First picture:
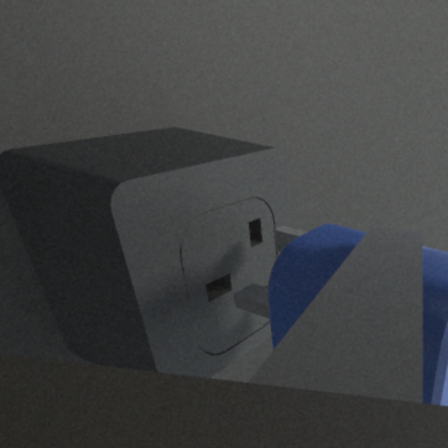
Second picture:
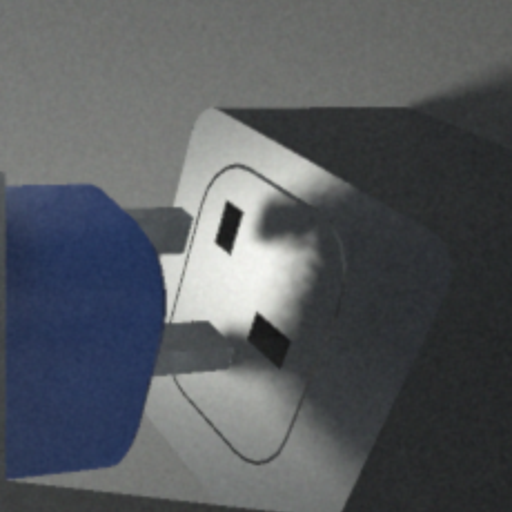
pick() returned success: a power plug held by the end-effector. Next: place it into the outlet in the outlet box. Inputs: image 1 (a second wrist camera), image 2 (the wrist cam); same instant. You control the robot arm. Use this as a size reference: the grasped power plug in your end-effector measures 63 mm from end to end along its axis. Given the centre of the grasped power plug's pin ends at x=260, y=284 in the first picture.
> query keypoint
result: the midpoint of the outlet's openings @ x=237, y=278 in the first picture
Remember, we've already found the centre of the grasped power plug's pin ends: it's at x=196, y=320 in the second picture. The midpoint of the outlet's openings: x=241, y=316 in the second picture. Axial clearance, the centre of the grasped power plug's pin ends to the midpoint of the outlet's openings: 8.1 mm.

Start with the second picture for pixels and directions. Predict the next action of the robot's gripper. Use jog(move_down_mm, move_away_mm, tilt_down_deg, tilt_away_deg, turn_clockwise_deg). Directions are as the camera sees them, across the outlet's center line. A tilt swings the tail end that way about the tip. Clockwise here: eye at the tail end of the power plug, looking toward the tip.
jog(0.0, -0.3, 1, -1, 0)
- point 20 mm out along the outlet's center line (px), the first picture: x=293, y=296
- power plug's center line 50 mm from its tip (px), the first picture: x=418, y=333
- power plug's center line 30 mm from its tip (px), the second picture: x=18, y=333
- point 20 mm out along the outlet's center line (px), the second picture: x=130, y=325
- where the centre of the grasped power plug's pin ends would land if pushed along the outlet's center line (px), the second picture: x=240, y=316
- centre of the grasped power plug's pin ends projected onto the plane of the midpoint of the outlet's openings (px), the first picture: x=238, y=277
